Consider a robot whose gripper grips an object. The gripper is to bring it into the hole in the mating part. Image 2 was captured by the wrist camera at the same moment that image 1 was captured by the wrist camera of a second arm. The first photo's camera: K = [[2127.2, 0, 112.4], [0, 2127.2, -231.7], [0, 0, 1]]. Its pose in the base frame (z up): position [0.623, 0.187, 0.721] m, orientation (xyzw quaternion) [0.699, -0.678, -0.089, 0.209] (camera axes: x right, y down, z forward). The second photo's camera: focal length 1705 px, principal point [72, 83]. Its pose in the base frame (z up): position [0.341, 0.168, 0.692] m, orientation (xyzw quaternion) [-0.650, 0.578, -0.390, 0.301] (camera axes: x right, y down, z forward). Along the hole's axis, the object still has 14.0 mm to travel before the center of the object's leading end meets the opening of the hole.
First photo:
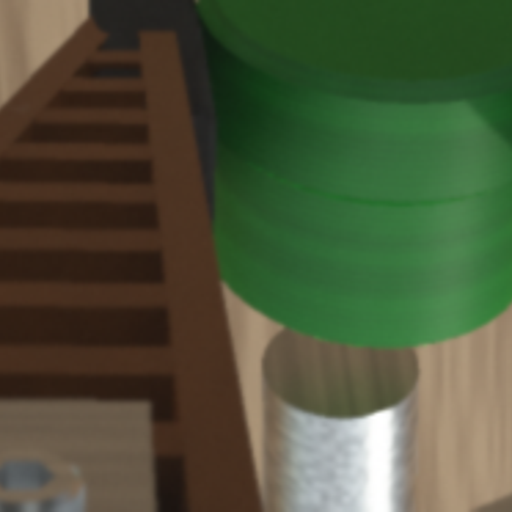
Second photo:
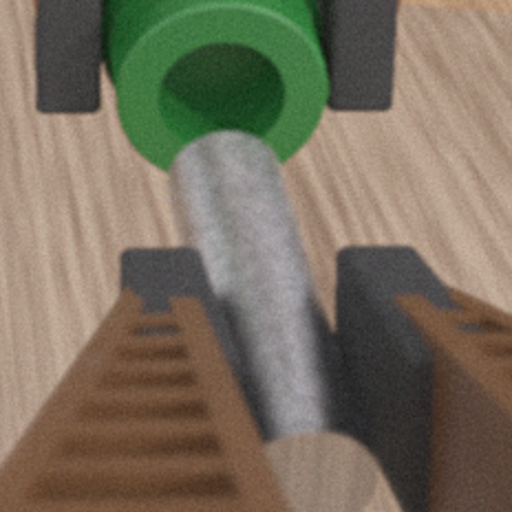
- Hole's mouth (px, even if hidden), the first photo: [365, 247]
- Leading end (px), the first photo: [340, 365]
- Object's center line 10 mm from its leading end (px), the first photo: [339, 456]
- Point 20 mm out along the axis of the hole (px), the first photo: [349, 442]
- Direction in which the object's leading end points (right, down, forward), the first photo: [-0.04, -0.91, -0.41]
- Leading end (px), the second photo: [224, 179]
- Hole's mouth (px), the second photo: [221, 98]
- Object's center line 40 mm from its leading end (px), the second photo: [287, 417]
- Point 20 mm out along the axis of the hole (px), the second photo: [238, 190]
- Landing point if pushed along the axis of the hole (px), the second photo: [213, 116]
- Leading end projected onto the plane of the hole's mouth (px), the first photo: [350, 227]
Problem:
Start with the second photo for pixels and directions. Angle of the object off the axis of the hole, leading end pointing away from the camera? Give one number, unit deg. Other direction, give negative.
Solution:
-1
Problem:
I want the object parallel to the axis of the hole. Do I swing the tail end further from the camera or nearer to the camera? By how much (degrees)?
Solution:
Nearer, 1 deg
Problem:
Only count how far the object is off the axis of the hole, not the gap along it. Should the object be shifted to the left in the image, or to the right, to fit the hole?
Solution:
It should be shifted to the right.
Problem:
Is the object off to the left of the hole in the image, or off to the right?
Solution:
It's off to the left.
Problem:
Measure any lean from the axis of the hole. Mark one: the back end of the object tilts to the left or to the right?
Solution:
right
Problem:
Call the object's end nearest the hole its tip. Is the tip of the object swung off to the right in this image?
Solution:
No.
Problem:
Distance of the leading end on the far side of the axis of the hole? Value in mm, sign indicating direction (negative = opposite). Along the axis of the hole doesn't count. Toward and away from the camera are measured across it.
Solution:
2.4
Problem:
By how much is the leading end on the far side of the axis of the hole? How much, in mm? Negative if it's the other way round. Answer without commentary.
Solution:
2.4
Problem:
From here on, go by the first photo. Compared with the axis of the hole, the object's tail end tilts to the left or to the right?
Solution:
Right
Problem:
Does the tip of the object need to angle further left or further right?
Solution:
Further right
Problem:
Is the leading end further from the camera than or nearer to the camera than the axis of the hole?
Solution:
Further
